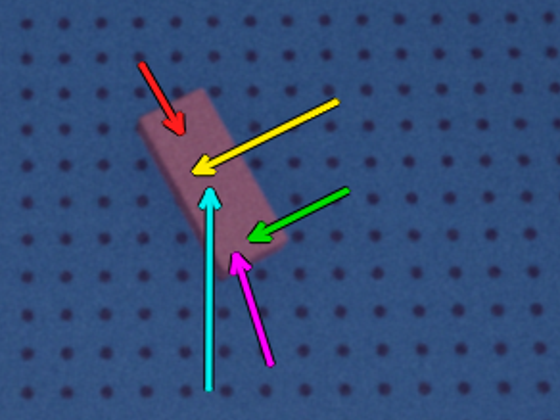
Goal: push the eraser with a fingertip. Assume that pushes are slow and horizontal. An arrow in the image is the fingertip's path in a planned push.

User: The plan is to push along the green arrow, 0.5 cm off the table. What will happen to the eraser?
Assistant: It slides, and turns clockwise by about 15° (seen from above).
